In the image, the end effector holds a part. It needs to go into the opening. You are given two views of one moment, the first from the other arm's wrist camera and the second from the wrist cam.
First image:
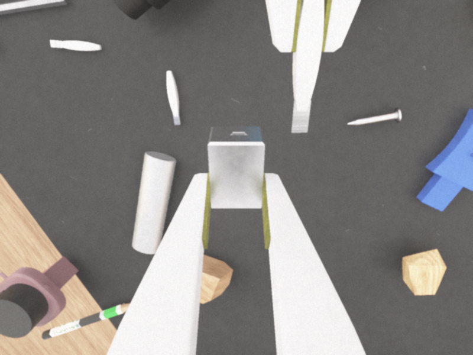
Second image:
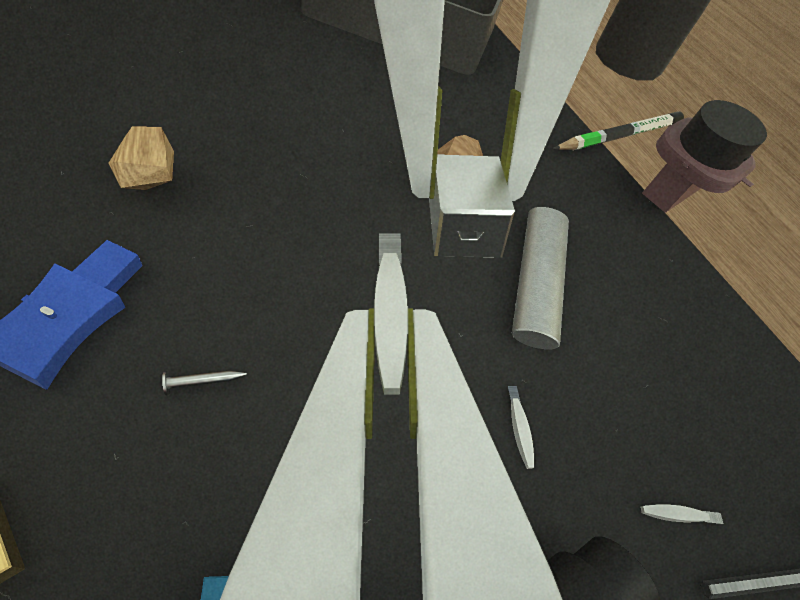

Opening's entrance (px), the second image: (470, 235)
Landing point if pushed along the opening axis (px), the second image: (389, 234)
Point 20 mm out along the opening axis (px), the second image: (480, 296)
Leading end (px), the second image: (389, 235)
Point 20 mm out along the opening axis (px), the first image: (239, 66)
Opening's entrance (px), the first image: (238, 133)
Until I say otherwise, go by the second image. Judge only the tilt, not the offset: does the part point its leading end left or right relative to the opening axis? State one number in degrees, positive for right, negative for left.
-0.3
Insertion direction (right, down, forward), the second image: [-0.01, -0.73, 0.68]
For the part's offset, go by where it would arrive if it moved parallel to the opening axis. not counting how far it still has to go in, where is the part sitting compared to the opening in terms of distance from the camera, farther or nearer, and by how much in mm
nearer, 3 mm
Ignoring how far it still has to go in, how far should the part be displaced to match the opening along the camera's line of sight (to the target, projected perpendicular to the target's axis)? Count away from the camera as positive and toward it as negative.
+3 mm
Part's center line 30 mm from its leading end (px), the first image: (309, 23)
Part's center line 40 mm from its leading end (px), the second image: (391, 384)
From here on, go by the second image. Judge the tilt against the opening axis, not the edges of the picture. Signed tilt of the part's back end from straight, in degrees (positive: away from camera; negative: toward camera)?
+2.4°
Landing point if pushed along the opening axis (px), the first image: (298, 133)
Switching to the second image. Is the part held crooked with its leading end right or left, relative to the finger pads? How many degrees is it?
Left, 0.5°
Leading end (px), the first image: (298, 131)
